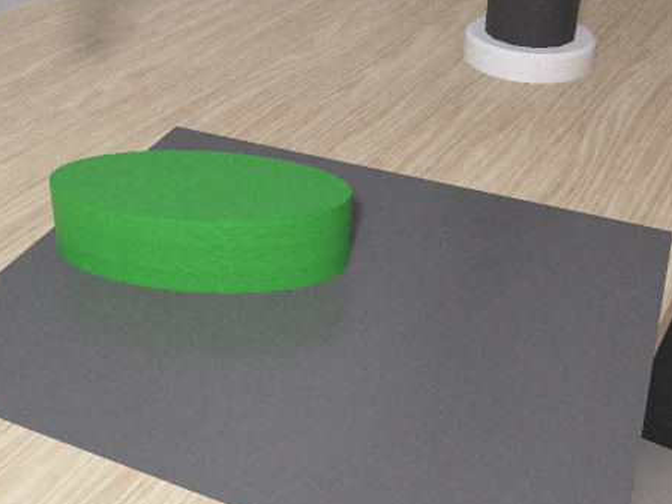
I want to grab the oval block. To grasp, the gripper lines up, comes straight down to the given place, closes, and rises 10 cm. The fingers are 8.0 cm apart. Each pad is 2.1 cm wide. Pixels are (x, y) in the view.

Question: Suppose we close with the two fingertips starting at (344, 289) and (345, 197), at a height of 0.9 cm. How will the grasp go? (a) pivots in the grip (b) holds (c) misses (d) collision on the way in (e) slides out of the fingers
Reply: e
